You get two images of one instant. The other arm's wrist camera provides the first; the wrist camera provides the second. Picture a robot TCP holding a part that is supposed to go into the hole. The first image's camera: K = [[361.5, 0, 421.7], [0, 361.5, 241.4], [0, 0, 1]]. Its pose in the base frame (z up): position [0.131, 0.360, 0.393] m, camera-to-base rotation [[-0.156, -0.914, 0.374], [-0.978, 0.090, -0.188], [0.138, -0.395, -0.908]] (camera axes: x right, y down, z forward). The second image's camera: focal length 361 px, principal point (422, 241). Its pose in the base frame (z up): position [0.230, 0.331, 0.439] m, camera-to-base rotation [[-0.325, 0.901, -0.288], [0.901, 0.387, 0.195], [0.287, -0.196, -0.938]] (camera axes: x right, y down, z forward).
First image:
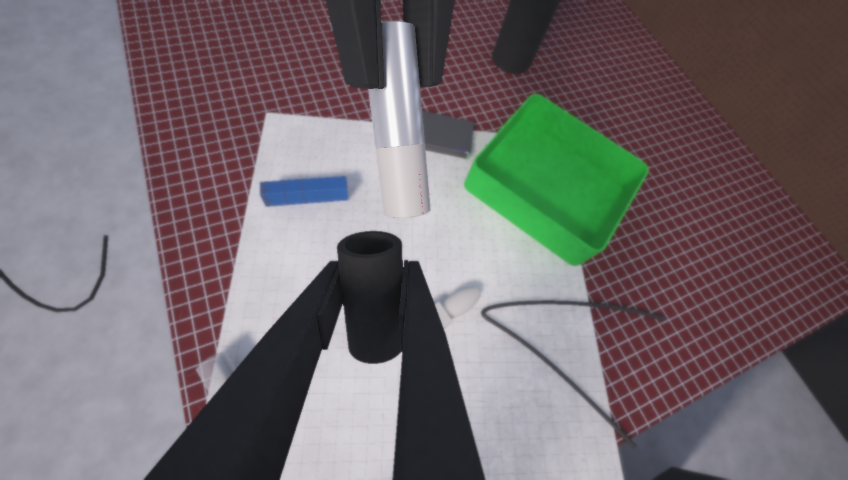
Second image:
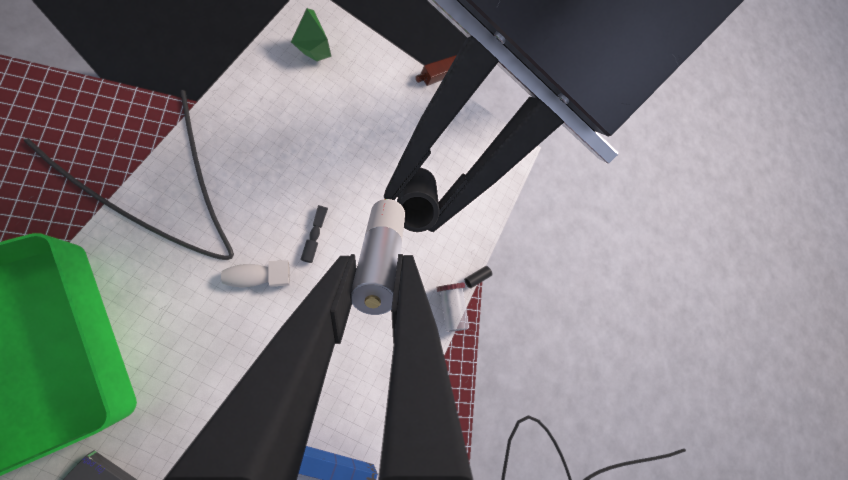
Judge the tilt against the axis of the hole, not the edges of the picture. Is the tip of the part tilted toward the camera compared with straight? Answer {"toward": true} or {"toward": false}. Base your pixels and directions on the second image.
{"toward": true}
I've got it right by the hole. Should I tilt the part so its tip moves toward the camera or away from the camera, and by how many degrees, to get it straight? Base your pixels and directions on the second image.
Tip away from the camera, 9.9°
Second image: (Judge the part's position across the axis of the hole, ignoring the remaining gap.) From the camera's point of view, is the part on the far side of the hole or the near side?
The near side
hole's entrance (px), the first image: (369, 243)
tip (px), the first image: (407, 213)
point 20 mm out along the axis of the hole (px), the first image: (365, 178)
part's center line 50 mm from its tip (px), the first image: (387, 28)
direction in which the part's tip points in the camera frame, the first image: [0.09, 0.95, 0.29]
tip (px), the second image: (388, 213)
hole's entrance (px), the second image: (417, 212)
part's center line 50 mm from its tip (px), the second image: (372, 300)
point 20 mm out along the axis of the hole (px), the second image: (416, 232)
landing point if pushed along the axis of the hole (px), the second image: (389, 206)
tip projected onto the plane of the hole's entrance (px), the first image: (408, 235)
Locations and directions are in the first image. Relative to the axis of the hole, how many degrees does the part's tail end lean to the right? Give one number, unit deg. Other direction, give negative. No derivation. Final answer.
-4.4
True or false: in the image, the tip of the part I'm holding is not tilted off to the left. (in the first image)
True
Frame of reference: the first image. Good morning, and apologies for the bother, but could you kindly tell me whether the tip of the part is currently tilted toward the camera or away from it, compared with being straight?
Toward
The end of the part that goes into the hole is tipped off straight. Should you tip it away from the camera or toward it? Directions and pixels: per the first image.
away
